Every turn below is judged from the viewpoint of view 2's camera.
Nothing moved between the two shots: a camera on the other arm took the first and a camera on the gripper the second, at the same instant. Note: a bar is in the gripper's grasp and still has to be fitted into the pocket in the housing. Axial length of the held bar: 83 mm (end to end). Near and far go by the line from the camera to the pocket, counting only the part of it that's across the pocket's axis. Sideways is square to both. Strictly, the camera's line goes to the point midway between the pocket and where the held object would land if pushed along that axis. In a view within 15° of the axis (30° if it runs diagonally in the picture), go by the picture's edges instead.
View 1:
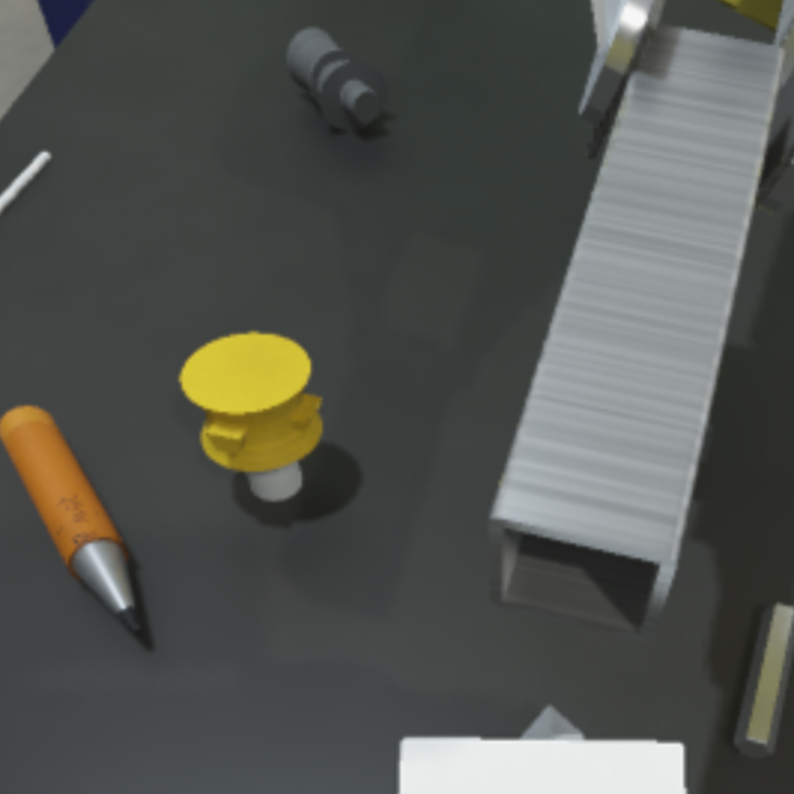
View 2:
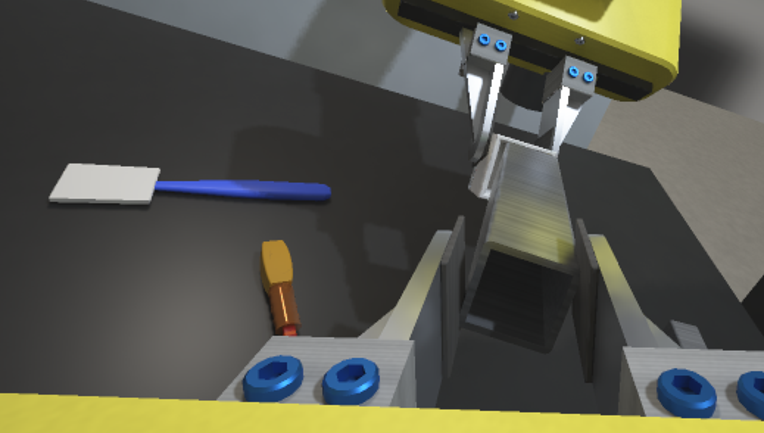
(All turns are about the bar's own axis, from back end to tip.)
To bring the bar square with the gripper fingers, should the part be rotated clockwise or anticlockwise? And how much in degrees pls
Anticlockwise, 17.6°
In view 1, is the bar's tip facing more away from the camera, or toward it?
Toward
